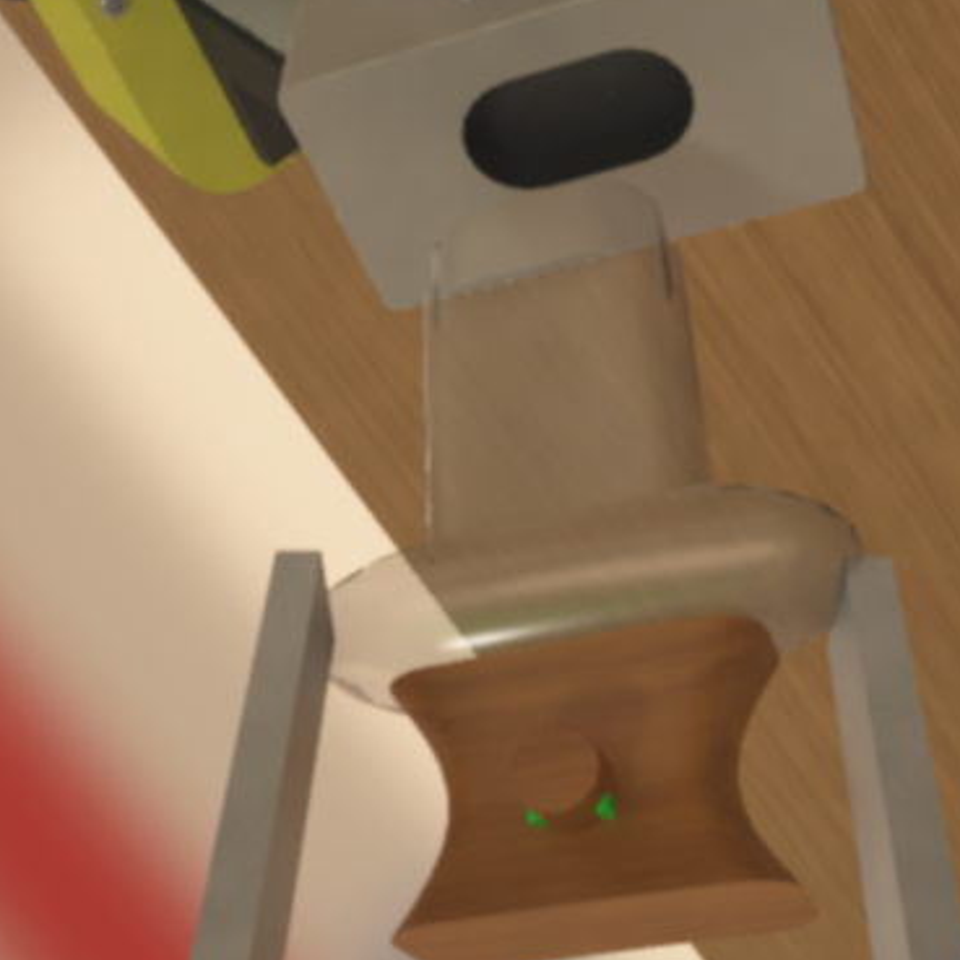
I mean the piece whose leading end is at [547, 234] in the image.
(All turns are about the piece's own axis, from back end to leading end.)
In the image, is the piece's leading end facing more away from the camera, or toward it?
away

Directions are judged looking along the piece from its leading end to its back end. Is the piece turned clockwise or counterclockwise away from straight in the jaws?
clockwise

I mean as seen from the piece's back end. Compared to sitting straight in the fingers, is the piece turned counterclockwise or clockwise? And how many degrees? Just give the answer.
17° counterclockwise

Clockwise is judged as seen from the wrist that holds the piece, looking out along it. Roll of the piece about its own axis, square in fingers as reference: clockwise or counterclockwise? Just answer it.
counterclockwise

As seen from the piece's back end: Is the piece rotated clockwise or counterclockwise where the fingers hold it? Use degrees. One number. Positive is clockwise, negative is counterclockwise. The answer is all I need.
-17
